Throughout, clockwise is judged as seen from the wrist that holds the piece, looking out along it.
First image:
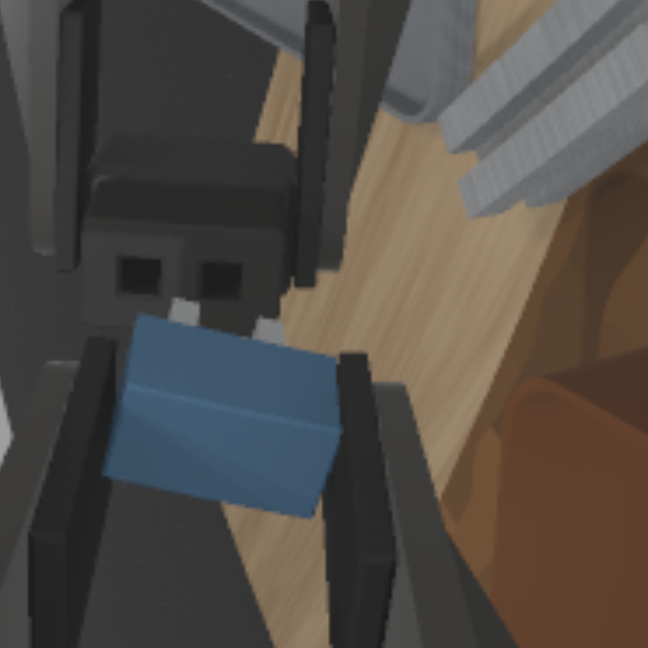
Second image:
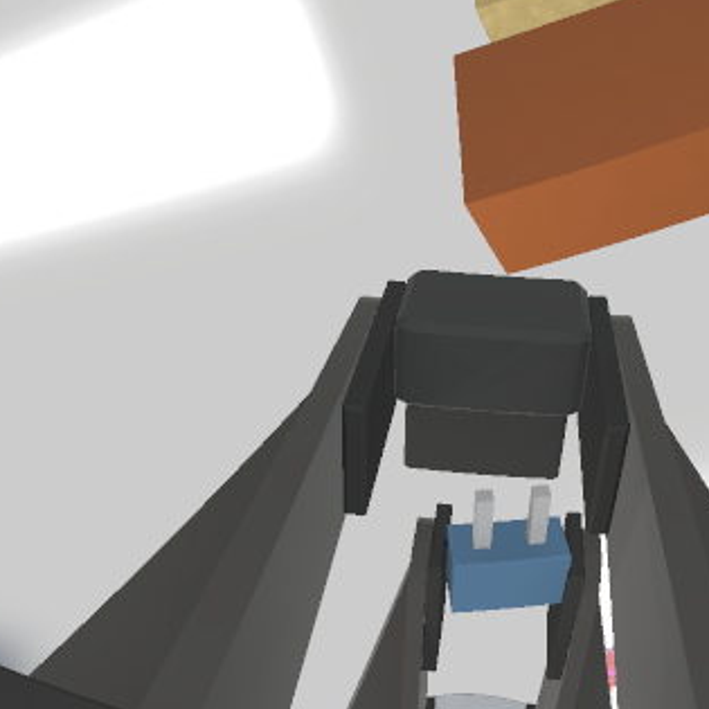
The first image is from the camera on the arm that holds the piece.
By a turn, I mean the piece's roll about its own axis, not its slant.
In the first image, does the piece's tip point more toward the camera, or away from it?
Away
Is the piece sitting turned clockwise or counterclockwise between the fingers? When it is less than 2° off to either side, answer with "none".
Clockwise
